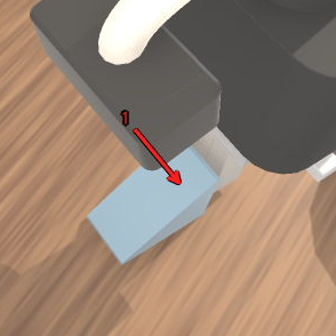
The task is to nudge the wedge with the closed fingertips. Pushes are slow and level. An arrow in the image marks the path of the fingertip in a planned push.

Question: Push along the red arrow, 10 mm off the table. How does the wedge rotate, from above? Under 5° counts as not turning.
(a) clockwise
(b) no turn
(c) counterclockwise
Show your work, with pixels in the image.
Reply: The push goes from (135, 130) to (178, 182).
In the image, it goes mostly down.
The center of mass is at (160, 197).
The push's line passes right of the center of mass.
Pushing down, right of the center of mass, turns it clockwise.
Answer: a
